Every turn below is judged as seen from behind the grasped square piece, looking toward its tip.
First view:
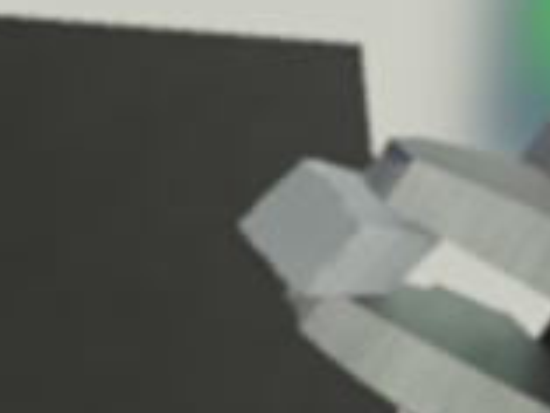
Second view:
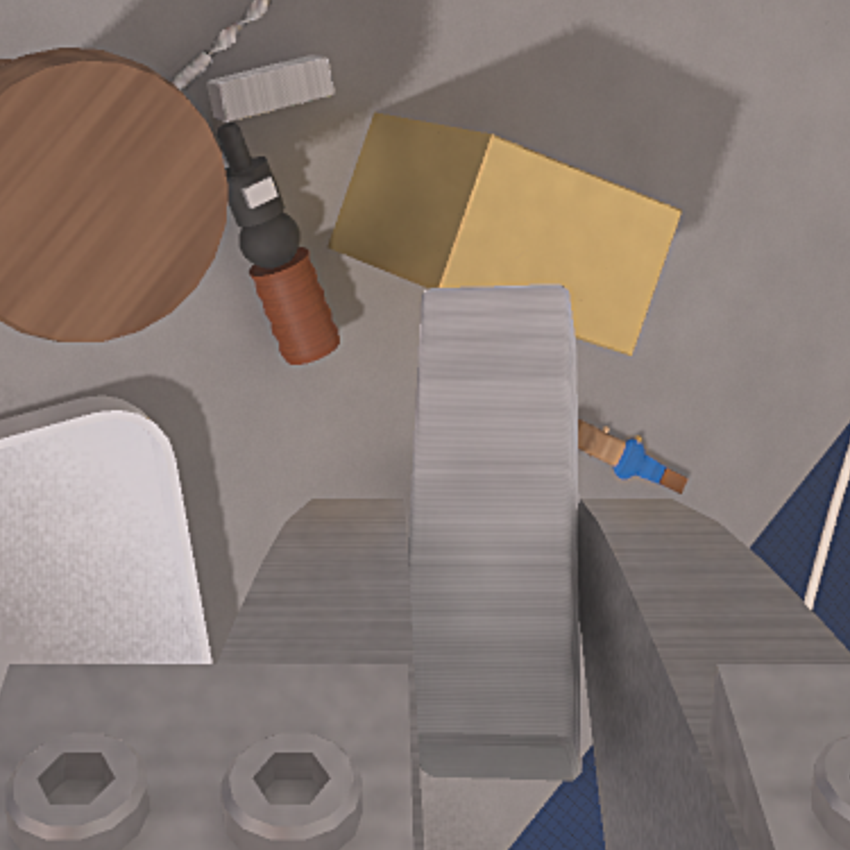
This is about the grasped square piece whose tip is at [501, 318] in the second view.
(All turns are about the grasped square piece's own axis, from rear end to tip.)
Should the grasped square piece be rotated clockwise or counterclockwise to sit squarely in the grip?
clockwise
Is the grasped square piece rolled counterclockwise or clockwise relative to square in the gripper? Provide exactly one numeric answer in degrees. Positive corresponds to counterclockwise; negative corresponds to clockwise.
10
